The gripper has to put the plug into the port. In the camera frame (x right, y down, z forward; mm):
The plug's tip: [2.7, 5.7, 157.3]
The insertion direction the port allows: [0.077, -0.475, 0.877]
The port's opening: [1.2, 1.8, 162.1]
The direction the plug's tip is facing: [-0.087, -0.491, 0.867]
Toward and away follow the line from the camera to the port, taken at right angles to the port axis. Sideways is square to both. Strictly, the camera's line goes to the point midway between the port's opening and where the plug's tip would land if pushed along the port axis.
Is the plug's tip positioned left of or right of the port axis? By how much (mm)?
Right, 2 mm

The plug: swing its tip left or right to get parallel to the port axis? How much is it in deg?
Right, 9 degrees

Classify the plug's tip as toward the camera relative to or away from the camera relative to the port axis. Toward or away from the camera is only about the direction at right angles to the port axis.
Away
